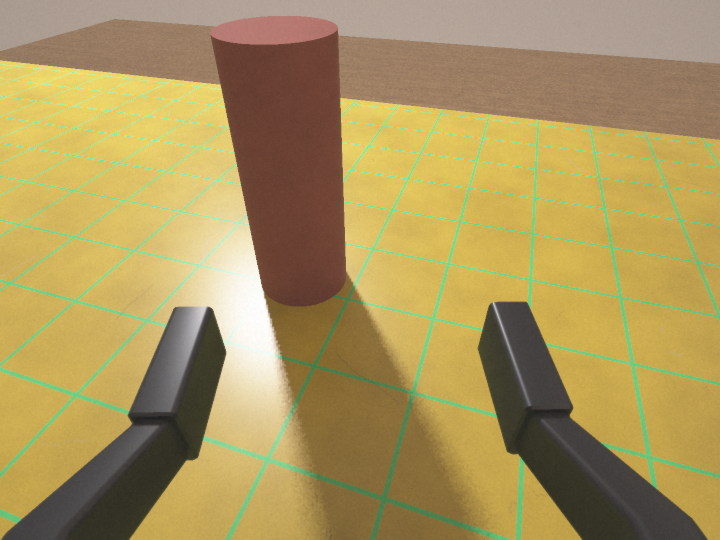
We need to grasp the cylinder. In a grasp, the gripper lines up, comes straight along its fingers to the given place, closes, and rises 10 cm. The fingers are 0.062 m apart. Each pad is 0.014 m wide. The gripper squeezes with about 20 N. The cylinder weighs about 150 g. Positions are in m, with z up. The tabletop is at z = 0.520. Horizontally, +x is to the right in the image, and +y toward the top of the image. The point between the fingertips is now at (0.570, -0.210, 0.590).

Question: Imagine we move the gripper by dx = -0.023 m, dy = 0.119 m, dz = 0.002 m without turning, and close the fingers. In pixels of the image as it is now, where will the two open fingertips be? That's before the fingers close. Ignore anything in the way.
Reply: (232, 124) and (373, 122)

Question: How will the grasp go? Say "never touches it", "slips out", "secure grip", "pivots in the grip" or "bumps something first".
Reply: secure grip
